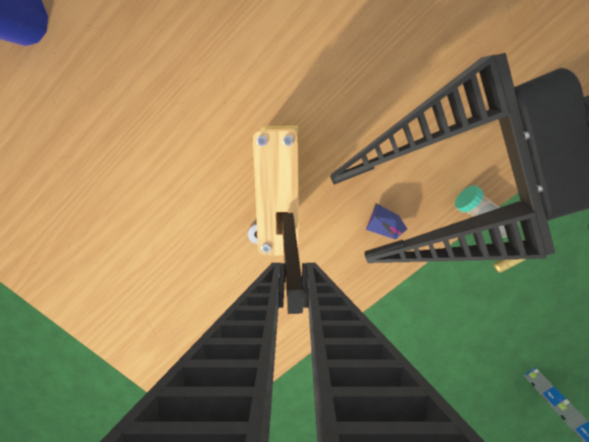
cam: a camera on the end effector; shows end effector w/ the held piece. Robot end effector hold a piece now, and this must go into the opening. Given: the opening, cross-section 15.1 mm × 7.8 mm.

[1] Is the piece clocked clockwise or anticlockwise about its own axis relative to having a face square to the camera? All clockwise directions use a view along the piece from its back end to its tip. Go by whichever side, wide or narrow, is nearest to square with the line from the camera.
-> clockwise

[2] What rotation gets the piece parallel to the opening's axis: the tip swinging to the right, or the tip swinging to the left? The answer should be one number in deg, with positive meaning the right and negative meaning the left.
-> 5

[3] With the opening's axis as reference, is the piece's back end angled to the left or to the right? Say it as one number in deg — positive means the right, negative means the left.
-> 5

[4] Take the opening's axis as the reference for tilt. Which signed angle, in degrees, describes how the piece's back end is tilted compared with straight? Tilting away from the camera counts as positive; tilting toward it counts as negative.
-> +13°

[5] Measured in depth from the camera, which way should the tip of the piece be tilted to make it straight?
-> Away from the camera
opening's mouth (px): (282, 223)
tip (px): (287, 222)
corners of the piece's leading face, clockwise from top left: (282, 213), (293, 212), (293, 232), (282, 232)
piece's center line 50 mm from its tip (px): (292, 274)
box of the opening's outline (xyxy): [275, 212, 288, 234]
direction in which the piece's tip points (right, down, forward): [-0.07, -0.50, 0.86]
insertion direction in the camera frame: [0.00, -0.29, 0.96]
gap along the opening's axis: 3.0 mm
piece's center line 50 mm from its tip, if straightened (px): (285, 253)
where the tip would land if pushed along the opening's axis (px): (287, 221)
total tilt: 14°
